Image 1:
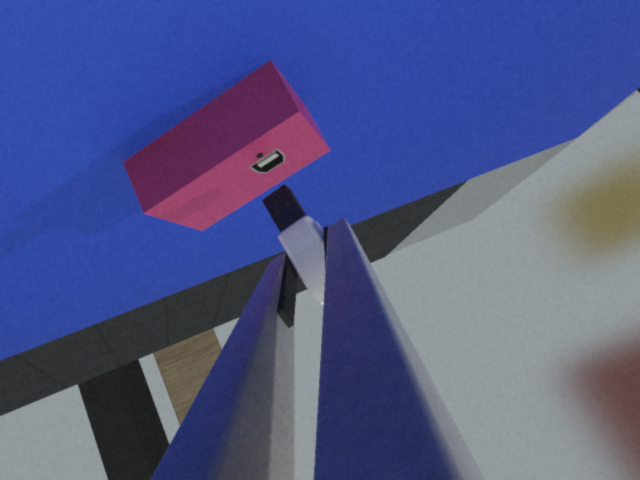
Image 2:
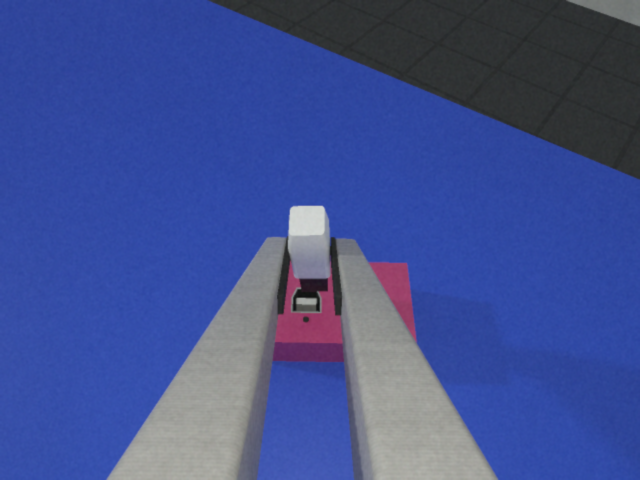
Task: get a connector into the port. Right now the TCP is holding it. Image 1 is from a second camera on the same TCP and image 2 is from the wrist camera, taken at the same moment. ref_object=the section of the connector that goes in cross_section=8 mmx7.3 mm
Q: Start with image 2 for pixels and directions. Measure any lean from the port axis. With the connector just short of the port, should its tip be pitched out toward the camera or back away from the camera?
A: Out toward the camera

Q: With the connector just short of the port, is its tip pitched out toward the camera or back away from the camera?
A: Back away from the camera

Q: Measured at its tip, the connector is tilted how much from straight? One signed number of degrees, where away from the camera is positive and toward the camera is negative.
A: +3°

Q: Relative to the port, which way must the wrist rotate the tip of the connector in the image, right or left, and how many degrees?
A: Left, 4 degrees

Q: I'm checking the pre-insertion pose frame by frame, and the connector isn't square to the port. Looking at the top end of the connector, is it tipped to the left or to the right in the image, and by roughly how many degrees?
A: To the left, about 4°

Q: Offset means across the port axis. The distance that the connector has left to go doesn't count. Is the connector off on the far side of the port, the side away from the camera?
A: Yes

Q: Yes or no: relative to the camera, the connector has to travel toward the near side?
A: Yes

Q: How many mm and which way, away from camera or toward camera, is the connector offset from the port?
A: 1.9 mm away from the camera.

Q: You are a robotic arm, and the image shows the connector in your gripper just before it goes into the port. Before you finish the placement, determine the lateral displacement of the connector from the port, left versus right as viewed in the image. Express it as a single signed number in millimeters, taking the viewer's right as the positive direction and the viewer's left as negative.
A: +2.5 mm
